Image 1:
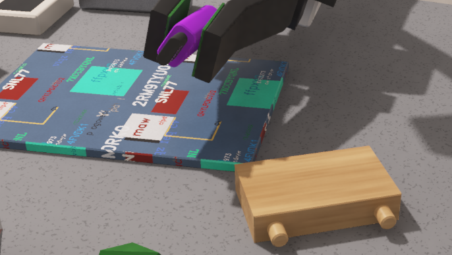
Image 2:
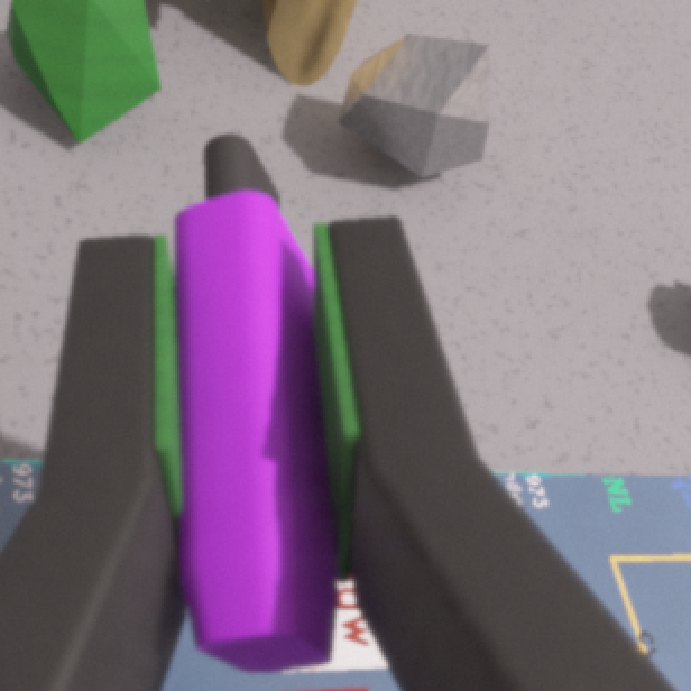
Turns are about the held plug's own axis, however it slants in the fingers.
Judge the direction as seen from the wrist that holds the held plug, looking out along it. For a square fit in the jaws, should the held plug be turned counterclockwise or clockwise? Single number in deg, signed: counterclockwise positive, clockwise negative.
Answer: -18.5

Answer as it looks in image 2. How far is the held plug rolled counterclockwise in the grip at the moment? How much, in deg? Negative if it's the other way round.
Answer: 18.5

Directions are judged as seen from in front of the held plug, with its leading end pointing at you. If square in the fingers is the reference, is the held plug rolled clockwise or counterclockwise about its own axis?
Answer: Clockwise

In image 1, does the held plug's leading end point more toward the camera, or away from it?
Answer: Toward

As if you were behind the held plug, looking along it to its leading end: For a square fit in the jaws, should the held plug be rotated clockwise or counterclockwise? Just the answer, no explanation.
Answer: Clockwise
